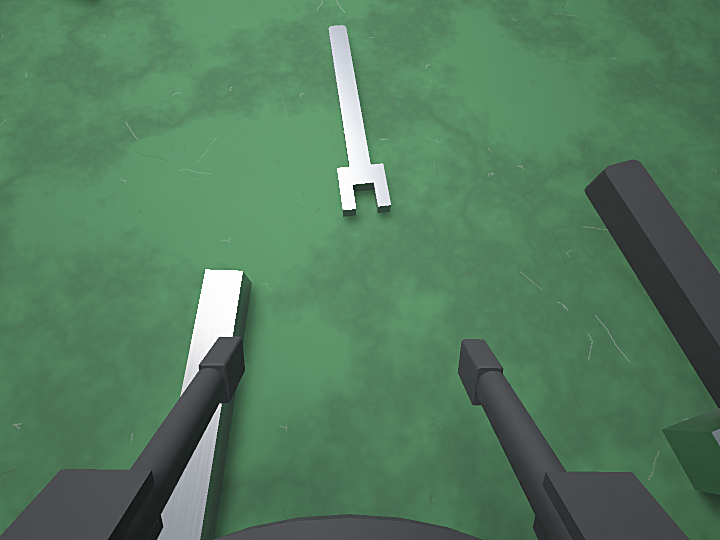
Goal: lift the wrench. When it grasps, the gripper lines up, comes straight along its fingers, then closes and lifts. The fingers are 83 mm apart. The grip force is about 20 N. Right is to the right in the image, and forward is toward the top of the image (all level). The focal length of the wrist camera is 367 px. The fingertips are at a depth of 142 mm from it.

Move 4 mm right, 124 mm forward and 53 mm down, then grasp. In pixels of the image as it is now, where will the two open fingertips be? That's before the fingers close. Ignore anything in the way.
(295, 169) and (424, 172)

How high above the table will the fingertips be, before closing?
10 mm

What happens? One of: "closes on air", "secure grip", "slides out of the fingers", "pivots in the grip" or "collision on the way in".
secure grip

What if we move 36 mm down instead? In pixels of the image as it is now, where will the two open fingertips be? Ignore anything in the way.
(264, 365) and (438, 367)

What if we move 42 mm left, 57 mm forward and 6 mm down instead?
(169, 228) and (352, 231)

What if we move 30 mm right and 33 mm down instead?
(328, 365) and (504, 366)

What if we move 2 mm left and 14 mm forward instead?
(243, 318) and (451, 321)

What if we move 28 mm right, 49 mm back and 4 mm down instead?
(312, 499) and (550, 500)

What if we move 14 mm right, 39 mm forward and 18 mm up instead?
(280, 243) and (499, 246)

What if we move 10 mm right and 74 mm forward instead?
(285, 191) and (465, 194)

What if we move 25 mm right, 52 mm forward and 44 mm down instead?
(322, 270) and (472, 272)
